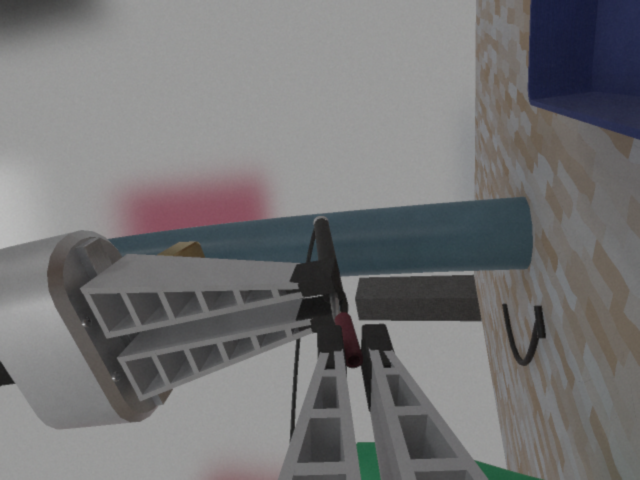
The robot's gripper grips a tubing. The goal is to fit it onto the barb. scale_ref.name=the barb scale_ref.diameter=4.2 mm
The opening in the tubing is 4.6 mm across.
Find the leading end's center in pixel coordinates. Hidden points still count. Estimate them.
(343, 319)
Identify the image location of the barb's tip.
(337, 320)
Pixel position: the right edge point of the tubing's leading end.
(351, 317)
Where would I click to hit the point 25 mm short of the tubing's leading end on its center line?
(352, 355)
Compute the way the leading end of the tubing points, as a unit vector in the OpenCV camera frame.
[-0.09, -0.38, 0.92]
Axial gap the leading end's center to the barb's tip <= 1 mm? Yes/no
Yes
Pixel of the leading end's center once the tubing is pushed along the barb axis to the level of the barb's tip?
(342, 318)
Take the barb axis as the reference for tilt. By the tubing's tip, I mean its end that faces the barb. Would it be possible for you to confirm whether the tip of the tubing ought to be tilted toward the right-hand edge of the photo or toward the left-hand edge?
It ought to be tilted toward the right-hand edge.
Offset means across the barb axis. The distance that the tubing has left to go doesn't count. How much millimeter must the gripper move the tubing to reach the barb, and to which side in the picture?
2 mm to the left
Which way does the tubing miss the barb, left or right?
right
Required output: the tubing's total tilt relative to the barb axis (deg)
2.3 degrees
